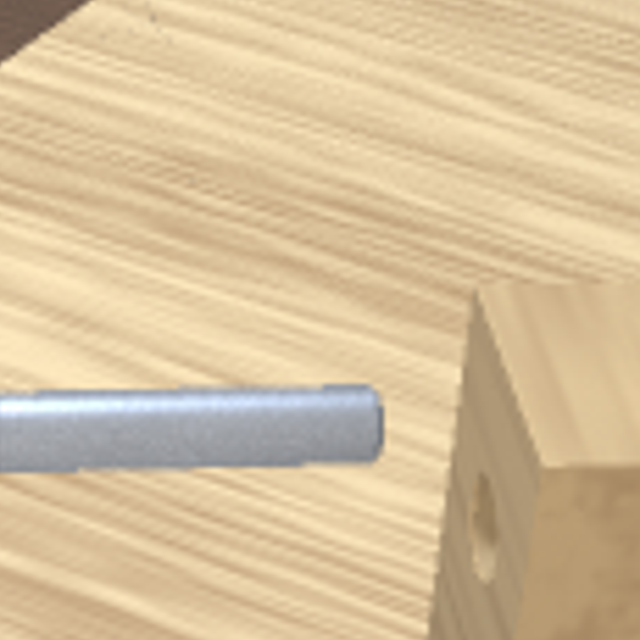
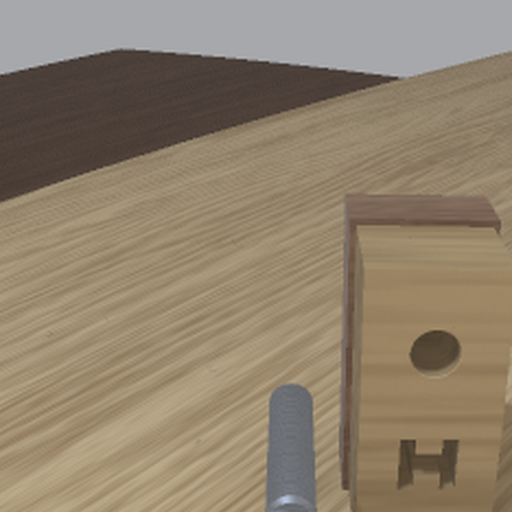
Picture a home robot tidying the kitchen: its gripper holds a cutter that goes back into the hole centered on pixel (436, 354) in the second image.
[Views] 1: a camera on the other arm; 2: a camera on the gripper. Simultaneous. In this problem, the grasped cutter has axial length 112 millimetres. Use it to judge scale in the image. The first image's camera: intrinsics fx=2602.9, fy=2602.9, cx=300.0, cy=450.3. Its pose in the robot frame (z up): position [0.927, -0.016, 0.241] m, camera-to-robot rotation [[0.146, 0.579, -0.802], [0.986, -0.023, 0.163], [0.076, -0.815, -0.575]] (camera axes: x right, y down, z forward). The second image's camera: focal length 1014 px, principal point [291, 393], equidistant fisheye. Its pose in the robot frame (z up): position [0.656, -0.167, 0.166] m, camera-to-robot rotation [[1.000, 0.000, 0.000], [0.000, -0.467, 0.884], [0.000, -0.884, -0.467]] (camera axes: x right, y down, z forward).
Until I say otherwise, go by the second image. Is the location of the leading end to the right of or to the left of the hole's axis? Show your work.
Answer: Leading end at [291, 400], hole at [436, 354]
Gap along the axis ≈ 5.6 mm
Pushed straight in, it lands at [291, 389]
Its miss has a component of 148.9 px left
Scale that way ≈ 4.09 px/mm
Offset = 148.9 / 4.09 = 36.4 mm
Final answer: left

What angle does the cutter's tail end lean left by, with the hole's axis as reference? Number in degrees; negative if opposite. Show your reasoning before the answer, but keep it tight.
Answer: Leading end at [291, 400]
30 mm back along its center line: [291, 466]
If it were straight, that would be at [291, 466]
The difference has a component of 0.0 px left
At about 4.62 px/mm, that's 0.0 / 4.62 = 0.0 mm
Its tail end leans asin(0.0 / 30) = 0° that way
Final answer: 0

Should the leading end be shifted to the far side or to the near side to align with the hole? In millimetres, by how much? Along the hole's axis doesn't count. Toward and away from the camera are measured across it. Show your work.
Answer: The second image: leading end at [291, 400], hole at [436, 354]
The first image: leading end at [377, 424], hole at [483, 527]
Let g be the gap along the axis, d the offset away from the second image's camera, and s the offset to the right in the second image
s ≈ -36.4 mm
In the second image it looks 0.8 mm out along the axis: 0.45 g + 0.88 d + 0.15 s = 0.8
In the first image it looks 13.2 mm out along the axis: 0.97 g + 0.11 d - 0.2 s = 13.2
Solving: g = 5.6 mm, d = 4.2 mm
Final answer: 4.2 mm to the near side
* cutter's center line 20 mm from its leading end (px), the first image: [225, 427]
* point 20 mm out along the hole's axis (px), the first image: [314, 532]
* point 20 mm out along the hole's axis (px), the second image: [447, 392]
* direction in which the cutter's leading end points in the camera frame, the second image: [0.00, -0.47, 0.88]
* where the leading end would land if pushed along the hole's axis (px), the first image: [419, 423]
